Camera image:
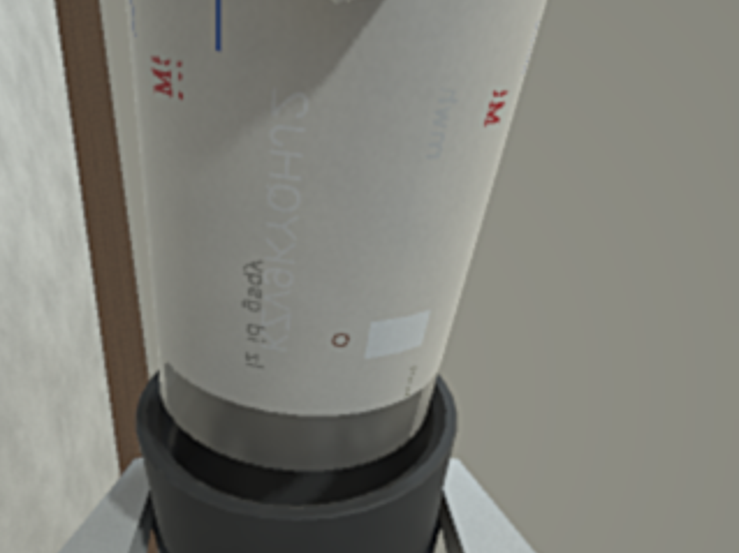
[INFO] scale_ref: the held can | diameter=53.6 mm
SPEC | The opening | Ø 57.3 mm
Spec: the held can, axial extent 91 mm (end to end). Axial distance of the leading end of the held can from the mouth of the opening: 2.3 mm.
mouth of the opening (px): (296, 394)
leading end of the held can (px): (294, 385)
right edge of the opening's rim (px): (432, 394)
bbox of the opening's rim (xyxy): [157, 328, 435, 496]
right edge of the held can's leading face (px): (412, 392)
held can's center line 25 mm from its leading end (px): (305, 271)
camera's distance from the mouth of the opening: 10.8 cm
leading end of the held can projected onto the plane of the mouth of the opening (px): (294, 394)
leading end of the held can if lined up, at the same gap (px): (296, 385)
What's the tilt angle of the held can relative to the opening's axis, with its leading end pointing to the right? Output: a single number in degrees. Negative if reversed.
-5
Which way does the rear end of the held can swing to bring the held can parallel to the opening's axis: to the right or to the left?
left
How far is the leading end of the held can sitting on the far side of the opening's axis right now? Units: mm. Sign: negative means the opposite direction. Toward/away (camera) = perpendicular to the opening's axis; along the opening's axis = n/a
0.3
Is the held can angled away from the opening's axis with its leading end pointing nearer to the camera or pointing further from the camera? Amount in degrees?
0°
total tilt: 5°
